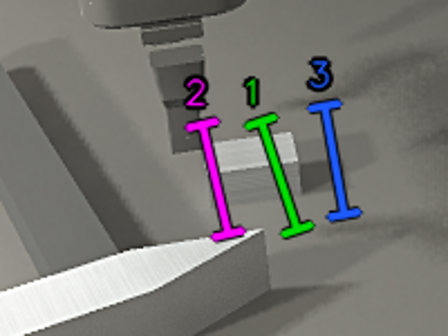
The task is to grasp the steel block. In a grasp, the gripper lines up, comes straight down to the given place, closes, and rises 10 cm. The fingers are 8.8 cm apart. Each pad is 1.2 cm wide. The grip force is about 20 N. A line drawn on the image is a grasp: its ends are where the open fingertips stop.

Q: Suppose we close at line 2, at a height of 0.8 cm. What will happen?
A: It's held firmly, and lifts cleanly.
